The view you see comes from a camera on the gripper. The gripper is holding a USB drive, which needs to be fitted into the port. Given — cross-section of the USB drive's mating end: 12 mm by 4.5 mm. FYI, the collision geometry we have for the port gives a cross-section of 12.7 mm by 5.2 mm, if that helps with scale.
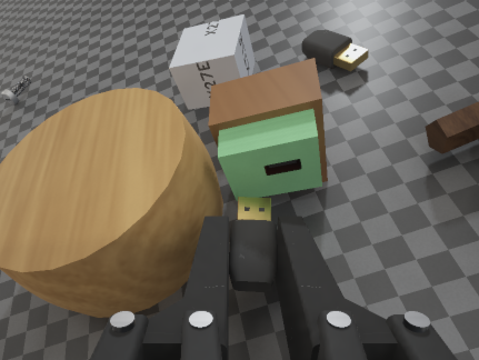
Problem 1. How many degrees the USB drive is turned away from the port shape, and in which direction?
17° clockwise
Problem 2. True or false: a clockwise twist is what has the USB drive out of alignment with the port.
True
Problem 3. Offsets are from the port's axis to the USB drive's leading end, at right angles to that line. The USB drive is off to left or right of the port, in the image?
Left
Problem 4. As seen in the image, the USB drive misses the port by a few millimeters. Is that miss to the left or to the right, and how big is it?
To the left, 10.8 mm
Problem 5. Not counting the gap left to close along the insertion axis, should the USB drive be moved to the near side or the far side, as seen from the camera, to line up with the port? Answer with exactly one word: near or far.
near
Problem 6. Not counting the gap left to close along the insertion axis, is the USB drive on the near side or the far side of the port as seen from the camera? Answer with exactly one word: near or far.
far
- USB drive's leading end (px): (254, 200)
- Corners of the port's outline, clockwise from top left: (263, 165), (300, 158), (302, 169), (266, 176)
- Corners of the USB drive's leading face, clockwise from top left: (238, 196), (271, 197), (269, 205), (238, 203)
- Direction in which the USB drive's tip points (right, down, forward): [0.06, -0.88, 0.48]
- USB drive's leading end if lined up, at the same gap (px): (283, 179)
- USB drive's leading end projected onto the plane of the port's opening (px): (254, 188)
